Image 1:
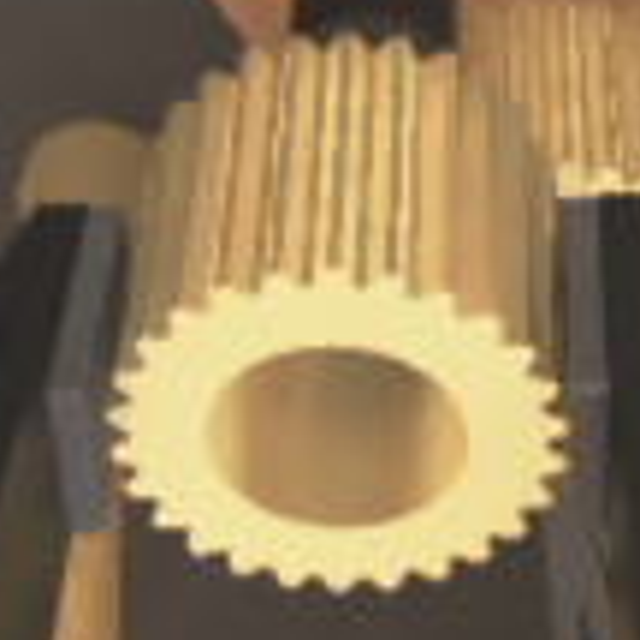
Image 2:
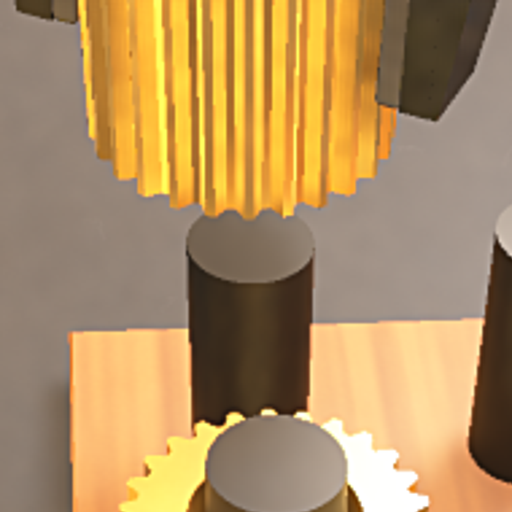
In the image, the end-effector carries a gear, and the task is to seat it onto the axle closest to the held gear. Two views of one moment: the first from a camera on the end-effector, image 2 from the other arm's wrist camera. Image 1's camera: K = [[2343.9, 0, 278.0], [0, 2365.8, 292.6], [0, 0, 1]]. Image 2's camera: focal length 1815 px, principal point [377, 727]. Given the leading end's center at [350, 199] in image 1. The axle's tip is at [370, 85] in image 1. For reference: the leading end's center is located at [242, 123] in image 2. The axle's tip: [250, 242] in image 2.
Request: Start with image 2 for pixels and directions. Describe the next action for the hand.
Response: It's lined up and straight, so push it straight on.
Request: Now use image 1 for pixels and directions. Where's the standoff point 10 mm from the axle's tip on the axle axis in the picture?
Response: [366, 172]
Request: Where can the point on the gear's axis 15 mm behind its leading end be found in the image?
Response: [341, 349]
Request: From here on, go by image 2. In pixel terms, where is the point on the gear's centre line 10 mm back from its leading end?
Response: [242, 29]
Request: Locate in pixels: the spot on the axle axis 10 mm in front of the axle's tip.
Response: [250, 158]
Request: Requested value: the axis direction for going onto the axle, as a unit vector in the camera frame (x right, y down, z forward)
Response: [-0.06, 0.61, 0.79]
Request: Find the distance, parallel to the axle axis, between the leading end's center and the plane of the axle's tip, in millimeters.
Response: 13.3 mm
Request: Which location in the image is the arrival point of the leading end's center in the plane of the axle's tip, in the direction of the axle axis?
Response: [242, 237]
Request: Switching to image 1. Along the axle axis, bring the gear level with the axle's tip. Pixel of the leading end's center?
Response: [356, 82]
